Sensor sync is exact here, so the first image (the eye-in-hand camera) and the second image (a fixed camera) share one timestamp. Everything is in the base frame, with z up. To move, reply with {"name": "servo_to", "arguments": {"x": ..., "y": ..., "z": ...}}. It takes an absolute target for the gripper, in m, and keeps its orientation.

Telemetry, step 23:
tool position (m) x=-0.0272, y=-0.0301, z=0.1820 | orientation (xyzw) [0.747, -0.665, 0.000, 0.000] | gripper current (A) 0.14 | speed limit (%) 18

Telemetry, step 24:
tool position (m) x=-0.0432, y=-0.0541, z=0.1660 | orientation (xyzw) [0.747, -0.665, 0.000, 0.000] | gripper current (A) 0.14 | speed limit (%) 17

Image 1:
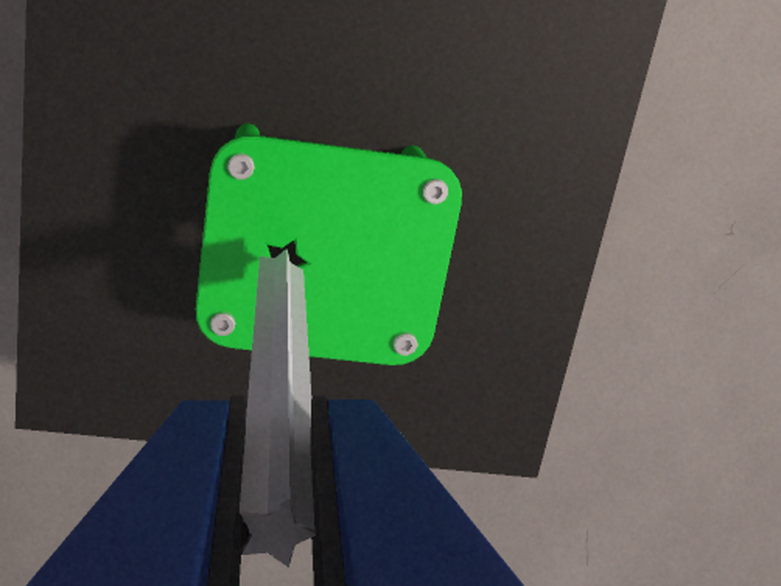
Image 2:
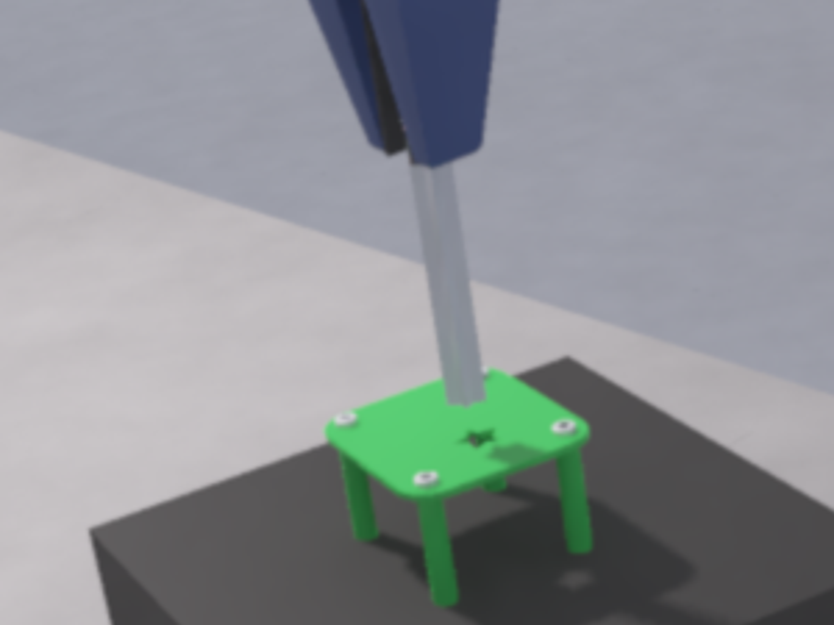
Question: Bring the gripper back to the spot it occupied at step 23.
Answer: {"name": "servo_to", "arguments": {"x": -0.0272, "y": -0.0301, "z": 0.1820}}
